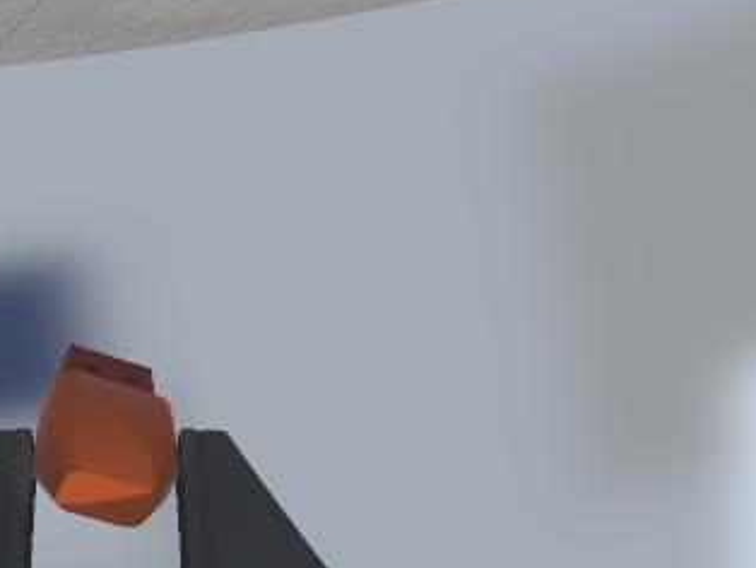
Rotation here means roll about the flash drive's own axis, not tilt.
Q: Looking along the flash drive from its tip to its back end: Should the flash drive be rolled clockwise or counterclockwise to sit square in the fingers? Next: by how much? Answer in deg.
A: 20.7 deg clockwise

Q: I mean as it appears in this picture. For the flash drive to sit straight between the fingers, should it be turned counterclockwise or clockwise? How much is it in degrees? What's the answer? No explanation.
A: 20.7 deg counterclockwise
